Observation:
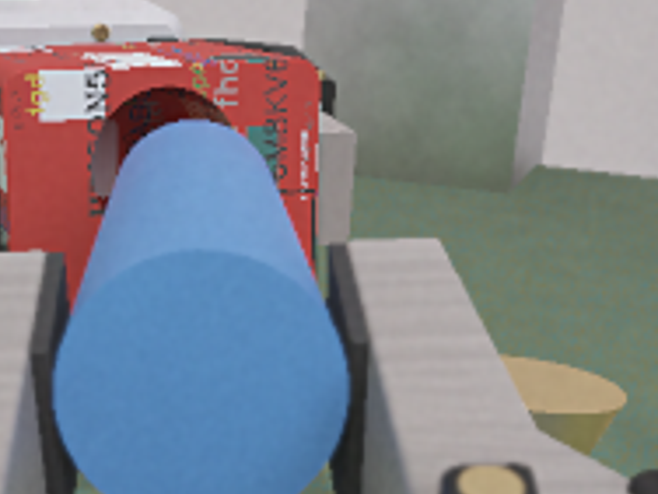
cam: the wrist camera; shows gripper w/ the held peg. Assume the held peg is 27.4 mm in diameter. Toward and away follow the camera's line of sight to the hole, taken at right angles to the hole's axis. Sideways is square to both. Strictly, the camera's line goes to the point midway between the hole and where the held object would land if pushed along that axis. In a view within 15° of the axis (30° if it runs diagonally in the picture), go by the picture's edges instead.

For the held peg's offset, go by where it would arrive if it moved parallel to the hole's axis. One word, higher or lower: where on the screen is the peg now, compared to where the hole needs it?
lower
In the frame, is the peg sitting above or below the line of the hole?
Below
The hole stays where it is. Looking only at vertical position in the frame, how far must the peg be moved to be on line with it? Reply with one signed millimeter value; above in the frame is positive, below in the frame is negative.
+3.4 mm
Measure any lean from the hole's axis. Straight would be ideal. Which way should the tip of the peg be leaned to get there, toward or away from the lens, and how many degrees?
Toward the lens, 16.6°
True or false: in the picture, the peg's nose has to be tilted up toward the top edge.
False
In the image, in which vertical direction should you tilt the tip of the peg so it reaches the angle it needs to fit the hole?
Down
